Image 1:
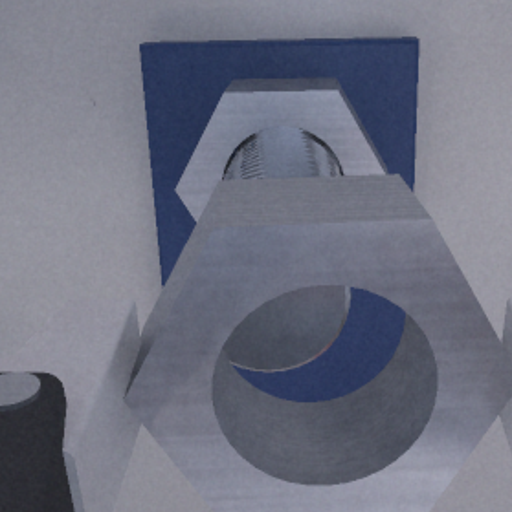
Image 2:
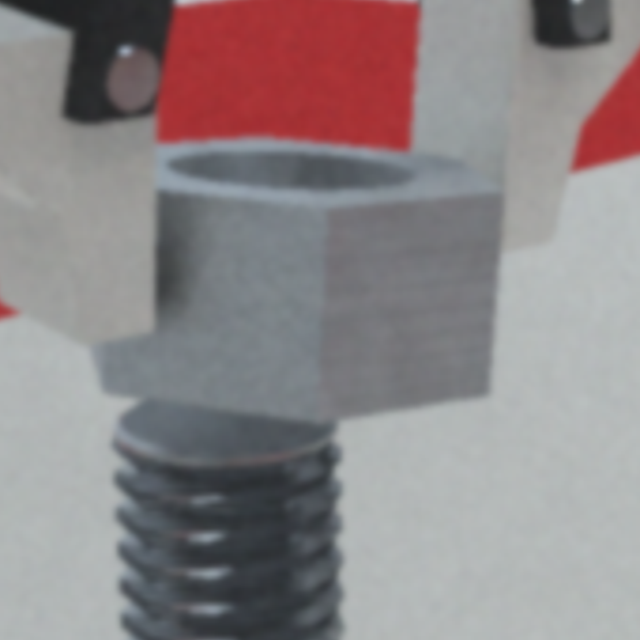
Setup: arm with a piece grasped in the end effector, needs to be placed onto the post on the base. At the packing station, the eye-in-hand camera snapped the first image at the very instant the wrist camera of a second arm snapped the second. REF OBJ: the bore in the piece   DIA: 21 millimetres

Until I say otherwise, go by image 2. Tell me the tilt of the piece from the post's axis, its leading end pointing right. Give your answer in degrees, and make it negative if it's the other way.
-4
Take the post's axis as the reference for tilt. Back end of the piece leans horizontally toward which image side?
Right
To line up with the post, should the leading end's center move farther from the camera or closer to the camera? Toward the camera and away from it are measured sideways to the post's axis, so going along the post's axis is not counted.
Closer
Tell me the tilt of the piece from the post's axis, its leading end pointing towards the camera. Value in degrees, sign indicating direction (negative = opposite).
3
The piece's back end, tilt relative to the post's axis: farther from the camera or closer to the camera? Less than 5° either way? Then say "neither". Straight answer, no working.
neither
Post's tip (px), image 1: (266, 299)
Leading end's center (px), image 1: (311, 319)
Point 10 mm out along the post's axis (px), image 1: (260, 334)
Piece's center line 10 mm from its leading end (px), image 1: (319, 358)
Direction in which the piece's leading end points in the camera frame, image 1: [-0.07, -0.41, 0.91]
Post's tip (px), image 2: (226, 417)
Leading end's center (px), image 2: (281, 369)
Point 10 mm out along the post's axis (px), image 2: (222, 302)
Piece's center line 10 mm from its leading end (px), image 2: (287, 253)
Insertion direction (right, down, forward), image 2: [0.03, 0.94, 0.34]
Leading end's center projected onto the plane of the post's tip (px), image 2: (282, 408)
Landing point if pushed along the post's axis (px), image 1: (311, 307)
